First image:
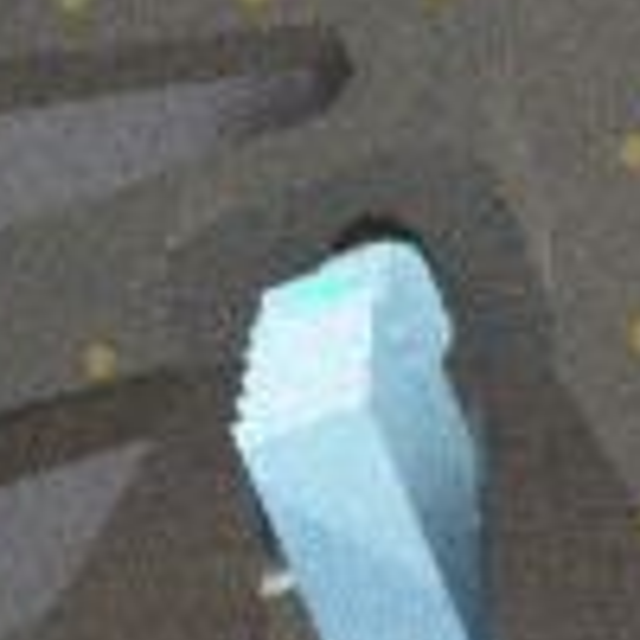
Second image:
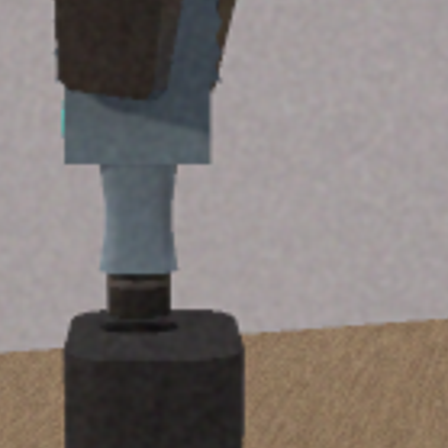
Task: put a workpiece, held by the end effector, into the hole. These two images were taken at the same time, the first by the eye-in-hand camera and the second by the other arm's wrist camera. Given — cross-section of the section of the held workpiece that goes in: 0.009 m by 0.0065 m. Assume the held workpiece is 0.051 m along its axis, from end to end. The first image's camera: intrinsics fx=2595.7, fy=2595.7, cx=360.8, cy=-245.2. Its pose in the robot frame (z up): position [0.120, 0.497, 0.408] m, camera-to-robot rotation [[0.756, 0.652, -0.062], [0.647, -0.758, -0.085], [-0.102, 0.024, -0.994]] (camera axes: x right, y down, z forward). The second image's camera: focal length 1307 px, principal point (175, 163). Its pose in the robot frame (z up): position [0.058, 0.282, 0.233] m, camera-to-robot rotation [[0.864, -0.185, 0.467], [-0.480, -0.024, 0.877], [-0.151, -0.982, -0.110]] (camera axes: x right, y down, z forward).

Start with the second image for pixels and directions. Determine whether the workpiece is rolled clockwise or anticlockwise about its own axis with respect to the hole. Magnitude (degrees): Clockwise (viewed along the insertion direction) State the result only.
0 degrees
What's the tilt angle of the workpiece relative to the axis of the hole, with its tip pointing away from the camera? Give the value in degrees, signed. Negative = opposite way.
0
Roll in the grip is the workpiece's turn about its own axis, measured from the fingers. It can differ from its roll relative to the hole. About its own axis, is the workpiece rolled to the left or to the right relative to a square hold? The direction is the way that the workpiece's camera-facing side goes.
Right
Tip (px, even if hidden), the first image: (384, 282)
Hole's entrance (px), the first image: (384, 275)
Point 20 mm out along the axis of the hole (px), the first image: (377, 368)
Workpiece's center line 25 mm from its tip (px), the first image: (375, 403)
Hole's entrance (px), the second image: (139, 326)
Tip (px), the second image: (138, 314)
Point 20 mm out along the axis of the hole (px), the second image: (138, 186)
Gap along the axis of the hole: 0.18 cm
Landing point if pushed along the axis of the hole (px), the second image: (138, 326)
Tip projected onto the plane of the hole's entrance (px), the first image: (384, 275)
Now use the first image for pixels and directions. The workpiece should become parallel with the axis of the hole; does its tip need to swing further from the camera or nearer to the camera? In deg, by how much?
0 degrees
